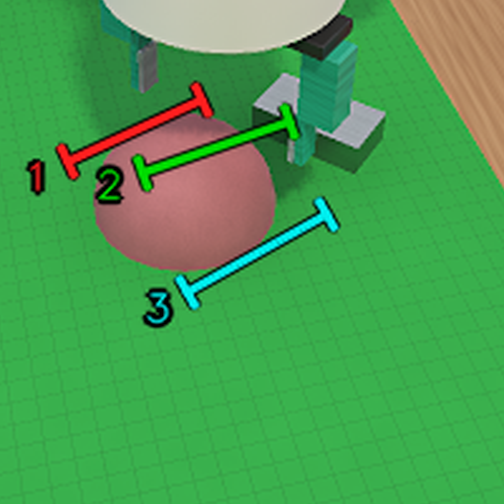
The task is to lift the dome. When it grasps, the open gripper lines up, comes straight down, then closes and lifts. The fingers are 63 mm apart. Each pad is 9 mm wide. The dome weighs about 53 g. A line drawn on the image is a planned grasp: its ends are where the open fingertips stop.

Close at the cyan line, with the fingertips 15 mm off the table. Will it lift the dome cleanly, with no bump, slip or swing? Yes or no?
No
